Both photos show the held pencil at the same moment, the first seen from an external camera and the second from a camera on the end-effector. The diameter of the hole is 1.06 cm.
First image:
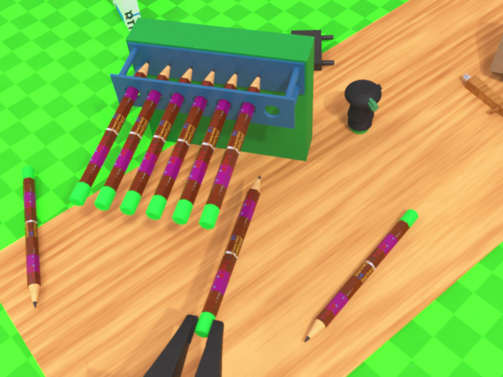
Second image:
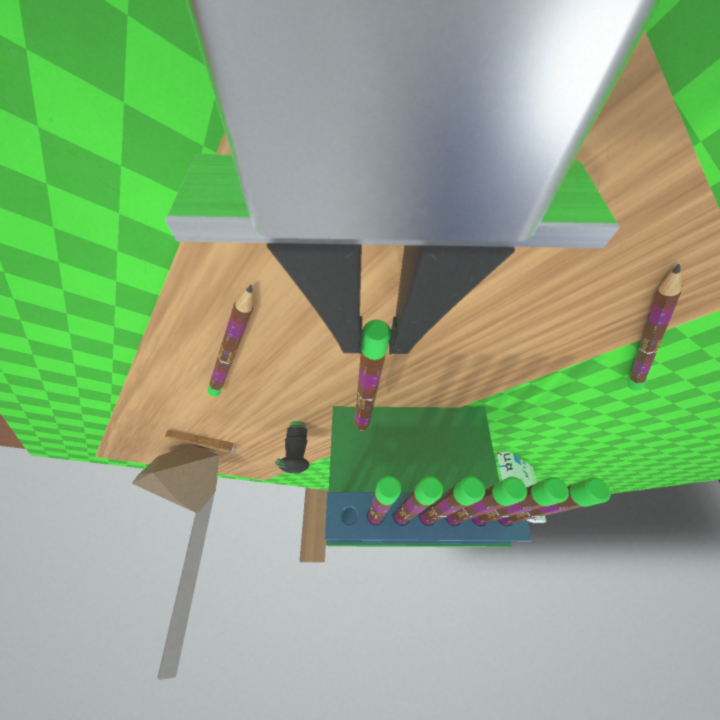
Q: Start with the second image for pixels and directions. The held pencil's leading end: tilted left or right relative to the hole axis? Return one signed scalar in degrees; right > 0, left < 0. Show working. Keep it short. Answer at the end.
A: Leading end at (361, 430)
50 mm back along its center line: (364, 408)
If it were straight, that would be at (362, 401)
The difference has a component of 1.9 px right
At about 1.73 px/mm, that's 1.9 / 1.73 = 1.1 mm
Its back end leans asin(1.1 / 50) = 1° that way, so its leading end points left
Answer: -1

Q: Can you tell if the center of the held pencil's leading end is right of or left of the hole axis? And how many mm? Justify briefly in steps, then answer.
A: Leading end at (361, 430), hole at (349, 515)
Gap along the axis ≈ 16.5 mm
Pushed straight in, it lands at (360, 437)
Its miss has a component of 10.5 px right
Scale that way ≈ 1.41 px/mm
Offset = 10.5 / 1.41 = 7.4 mm
Answer: right, 7.4 mm

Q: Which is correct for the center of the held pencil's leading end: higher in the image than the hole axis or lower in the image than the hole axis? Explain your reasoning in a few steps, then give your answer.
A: Leading end at (361, 430), hole at (349, 515)
Gap along the axis ≈ 16.5 mm
Pushed straight in, it lands at (360, 437)
Its miss has a component of 77.9 px up in the image
Scale that way ≈ 1.45 px/mm
Offset = 77.9 / 1.45 = 53.7 mm
Answer: higher

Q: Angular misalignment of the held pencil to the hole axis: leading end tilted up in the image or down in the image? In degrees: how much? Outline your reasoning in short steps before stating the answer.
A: Leading end at (361, 430)
50 mm back along its center line: (364, 408)
If it were straight, that would be at (362, 401)
The difference has a component of 6.5 px down in the image
At about 1.6 px/mm, that's 6.5 / 1.6 = 4.1 mm
Its back end leans asin(4.1 / 50) = 5° that way, so its leading end points up in the image
Answer: up, 5°

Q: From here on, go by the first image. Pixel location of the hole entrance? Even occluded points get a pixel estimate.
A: (271, 111)

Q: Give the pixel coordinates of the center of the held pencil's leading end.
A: (260, 175)

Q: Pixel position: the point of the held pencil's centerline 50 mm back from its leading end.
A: (241, 226)

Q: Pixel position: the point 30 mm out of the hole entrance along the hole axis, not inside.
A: (261, 143)

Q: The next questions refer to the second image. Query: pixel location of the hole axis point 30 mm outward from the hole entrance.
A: (349, 509)

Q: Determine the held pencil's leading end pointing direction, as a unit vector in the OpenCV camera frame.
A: [-0.04, 0.44, 0.90]

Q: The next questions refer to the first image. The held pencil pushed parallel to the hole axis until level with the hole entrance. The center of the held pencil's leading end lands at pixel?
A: (265, 159)
